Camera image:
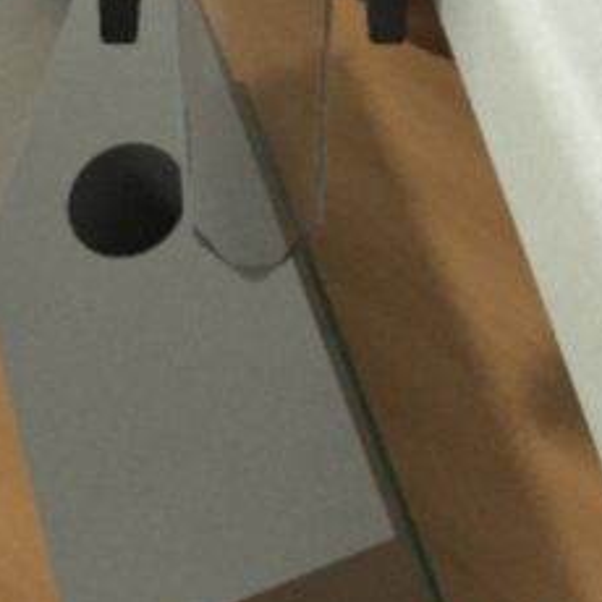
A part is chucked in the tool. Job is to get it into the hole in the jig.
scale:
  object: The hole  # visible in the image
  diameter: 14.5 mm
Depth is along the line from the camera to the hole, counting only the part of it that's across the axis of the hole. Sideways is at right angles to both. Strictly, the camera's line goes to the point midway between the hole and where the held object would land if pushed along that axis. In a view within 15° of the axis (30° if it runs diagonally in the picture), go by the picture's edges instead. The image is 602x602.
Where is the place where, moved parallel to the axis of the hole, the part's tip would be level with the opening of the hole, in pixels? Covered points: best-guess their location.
[286, 330]
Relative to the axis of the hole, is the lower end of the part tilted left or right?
Left
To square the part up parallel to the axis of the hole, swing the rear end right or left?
Left
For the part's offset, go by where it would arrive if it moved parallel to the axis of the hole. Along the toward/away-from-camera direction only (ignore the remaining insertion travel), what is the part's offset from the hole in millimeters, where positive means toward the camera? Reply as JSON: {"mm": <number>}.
{"mm": 24}
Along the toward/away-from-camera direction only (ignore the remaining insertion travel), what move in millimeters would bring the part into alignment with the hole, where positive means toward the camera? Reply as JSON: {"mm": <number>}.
{"mm": -24}
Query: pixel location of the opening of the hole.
[126, 199]
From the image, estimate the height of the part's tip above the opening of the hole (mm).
17
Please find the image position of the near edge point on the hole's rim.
[153, 248]
